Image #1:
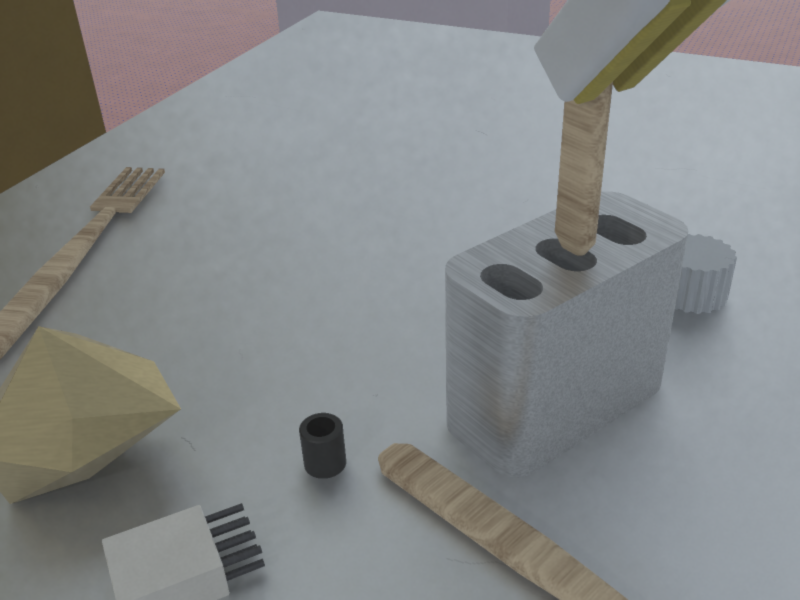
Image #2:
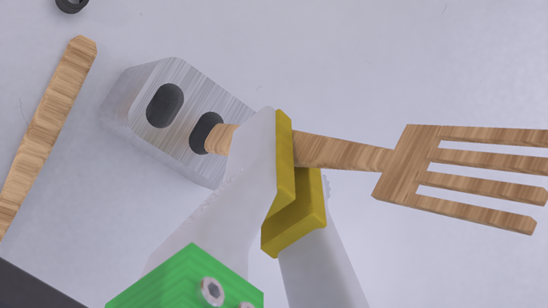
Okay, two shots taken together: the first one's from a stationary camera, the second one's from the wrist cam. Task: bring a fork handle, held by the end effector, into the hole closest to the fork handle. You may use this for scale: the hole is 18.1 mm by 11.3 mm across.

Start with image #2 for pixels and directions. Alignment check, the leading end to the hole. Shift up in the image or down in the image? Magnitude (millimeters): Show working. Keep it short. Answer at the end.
Leading end at (211, 137), hole at (206, 133)
Gap along the axis ≈ 0.9 mm
Pushed straight in, it lands at (210, 137)
Its miss has a component of 3.7 px down in the image
Scale that way ≈ 2.53 px/mm
Offset = 3.7 / 2.53 = 1.5 mm
Final answer: up, 1.5 mm
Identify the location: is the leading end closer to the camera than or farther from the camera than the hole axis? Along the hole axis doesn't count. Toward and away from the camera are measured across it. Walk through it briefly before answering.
Image #2: leading end at (211, 137), hole at (206, 133)
Image #1: leading end at (573, 249), hole at (565, 254)
Let g be the gap along the axis, d the offset away from image #2's camera, and s the offset downward in image #2
s ≈ 1.5 mm
In image #2 it looks 2.2 mm out along the axis: 0.37 g + 0.93 d - 0.01 s = 2.2
In image #1 it looks 1.6 mm out along the axis: 0.85 g + 0.51 d - 0.15 s = 1.6
Solving: g = 0.9 mm, d = 2.0 mm
Final answer: farther
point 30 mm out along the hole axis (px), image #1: (574, 151)
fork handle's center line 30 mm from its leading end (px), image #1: (583, 145)
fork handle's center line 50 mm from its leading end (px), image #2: (273, 145)
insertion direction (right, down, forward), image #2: [-0.48, -0.07, 0.87]
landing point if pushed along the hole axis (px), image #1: (573, 251)
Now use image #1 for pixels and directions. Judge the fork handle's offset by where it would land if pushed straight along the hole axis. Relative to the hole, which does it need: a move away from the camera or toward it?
toward
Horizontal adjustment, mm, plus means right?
-2.0 mm
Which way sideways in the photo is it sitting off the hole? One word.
right
